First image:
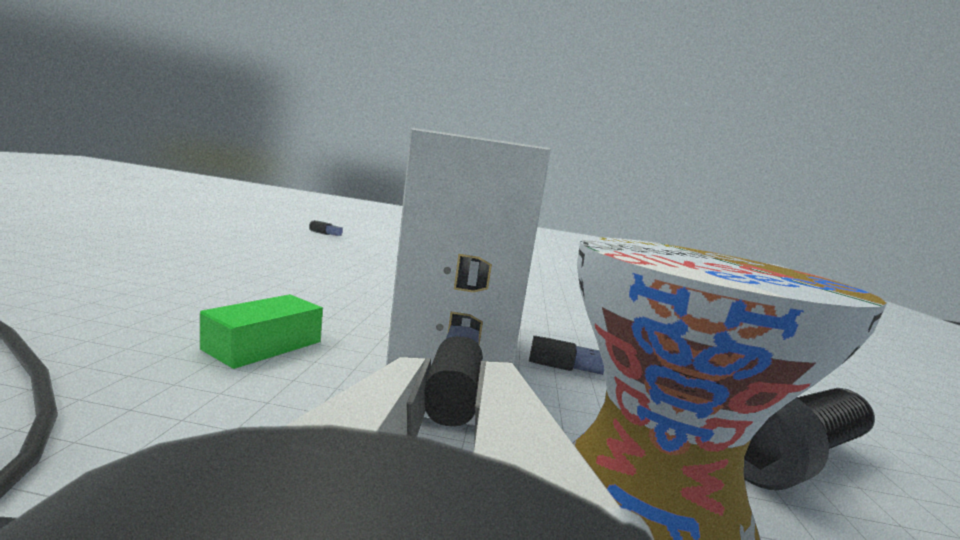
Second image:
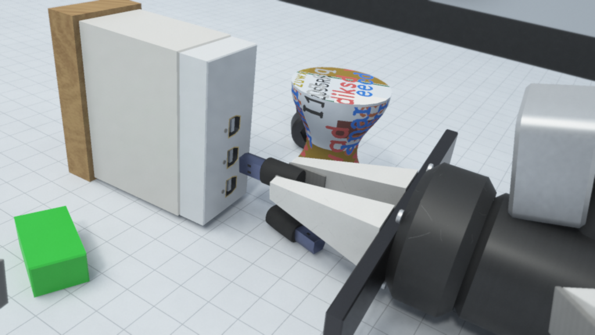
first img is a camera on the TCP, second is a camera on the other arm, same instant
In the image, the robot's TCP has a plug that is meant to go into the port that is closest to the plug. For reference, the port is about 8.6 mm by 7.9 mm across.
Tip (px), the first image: [464, 340]
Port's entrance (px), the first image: [464, 330]
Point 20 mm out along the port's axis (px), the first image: [456, 361]
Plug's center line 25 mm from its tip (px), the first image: [453, 387]
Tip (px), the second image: [243, 161]
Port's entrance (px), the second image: [232, 156]
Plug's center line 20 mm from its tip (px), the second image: [281, 175]
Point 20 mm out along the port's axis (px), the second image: [269, 170]
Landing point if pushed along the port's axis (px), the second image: [233, 157]
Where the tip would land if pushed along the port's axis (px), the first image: [466, 333]
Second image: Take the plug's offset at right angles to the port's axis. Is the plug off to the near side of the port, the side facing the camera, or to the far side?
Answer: far
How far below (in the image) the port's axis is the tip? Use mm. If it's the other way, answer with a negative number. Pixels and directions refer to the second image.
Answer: 0
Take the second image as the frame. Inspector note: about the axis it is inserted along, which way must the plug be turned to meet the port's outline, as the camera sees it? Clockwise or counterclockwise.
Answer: clockwise
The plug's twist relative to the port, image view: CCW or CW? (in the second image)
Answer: CCW
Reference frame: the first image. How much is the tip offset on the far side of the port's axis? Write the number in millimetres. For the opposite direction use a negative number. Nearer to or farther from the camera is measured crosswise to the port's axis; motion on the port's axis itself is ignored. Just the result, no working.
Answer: 1
